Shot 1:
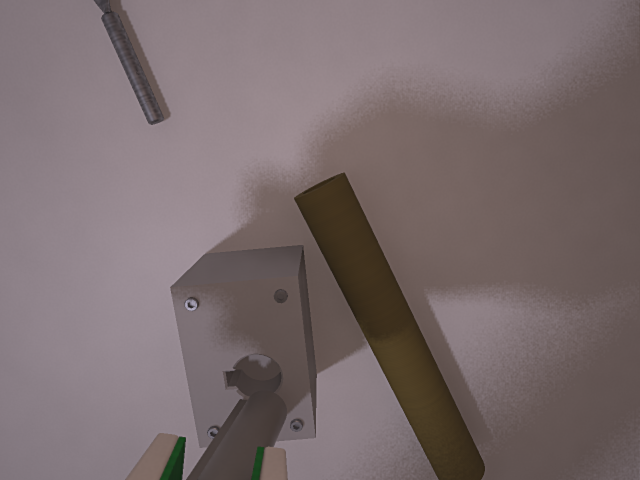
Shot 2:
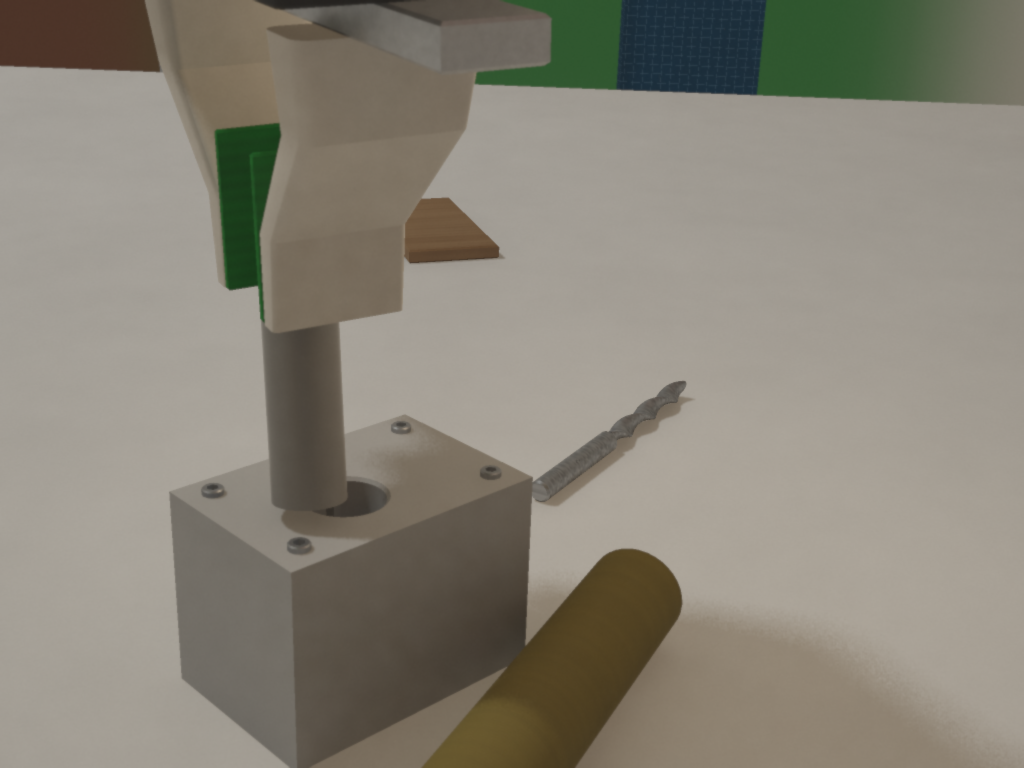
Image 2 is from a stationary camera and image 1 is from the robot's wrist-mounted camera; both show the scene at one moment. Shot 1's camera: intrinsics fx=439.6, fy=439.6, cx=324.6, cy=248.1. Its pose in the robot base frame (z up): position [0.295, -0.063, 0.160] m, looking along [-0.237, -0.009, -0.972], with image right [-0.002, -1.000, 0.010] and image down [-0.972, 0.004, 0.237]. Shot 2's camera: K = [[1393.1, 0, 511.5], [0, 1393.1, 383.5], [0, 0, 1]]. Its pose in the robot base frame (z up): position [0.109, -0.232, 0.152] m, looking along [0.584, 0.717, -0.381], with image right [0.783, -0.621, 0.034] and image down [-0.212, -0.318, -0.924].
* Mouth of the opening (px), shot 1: [257, 377]
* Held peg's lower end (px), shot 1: [266, 410]
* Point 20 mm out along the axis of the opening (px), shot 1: [246, 417]
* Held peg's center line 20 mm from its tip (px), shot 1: [244, 451]
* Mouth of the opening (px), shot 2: [345, 496]
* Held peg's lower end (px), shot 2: [309, 499]
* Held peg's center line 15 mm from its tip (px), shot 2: [305, 414]
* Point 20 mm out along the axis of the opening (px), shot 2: [344, 392]
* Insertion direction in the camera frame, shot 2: [-0.03, 0.92, 0.38]
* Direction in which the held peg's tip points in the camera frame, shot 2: [0.02, 0.97, 0.22]
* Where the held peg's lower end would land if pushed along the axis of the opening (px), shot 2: [309, 516]
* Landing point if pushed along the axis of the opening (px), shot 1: [267, 403]
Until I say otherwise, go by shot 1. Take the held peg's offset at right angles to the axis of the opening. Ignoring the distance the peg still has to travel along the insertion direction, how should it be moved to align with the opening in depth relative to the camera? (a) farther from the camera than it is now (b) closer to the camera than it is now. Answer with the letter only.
b
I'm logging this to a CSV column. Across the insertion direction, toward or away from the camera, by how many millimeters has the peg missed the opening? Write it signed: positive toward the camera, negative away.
-8.1
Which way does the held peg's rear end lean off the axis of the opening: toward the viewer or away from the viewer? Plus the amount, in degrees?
1° toward
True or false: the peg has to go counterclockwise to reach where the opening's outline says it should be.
True.
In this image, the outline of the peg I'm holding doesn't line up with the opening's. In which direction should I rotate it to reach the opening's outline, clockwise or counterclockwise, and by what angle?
Counterclockwise, 14°.
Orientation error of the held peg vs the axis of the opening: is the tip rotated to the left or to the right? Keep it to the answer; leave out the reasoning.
Right
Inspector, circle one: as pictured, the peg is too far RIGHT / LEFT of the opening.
Right
